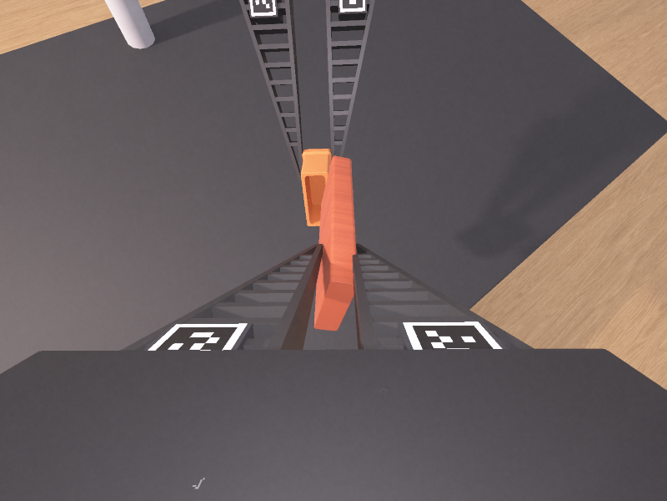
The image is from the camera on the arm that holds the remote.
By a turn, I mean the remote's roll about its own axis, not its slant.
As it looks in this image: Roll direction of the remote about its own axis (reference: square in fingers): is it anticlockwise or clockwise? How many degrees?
14.7° clockwise
